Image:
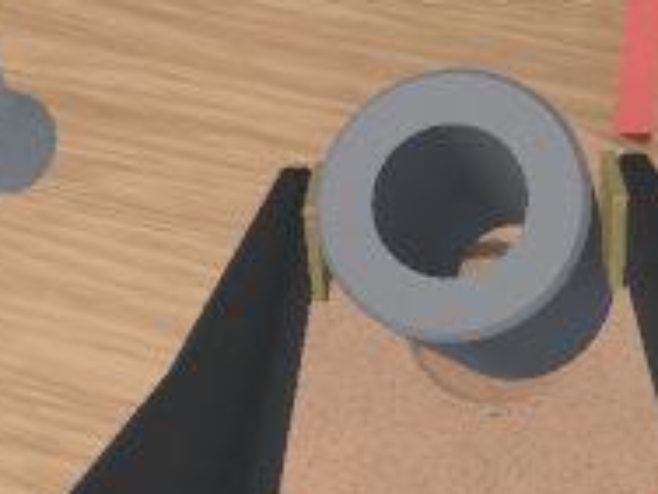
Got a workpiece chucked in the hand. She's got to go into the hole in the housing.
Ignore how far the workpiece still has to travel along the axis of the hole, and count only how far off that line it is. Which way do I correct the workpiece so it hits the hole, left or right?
left
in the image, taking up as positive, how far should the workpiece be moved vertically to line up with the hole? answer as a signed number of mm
+2.1 mm
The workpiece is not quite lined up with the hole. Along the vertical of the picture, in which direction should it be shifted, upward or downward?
Upward
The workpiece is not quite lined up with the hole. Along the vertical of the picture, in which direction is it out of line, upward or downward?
Downward
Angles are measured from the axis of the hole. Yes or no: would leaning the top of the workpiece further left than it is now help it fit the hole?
no
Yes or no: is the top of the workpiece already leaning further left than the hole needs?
yes
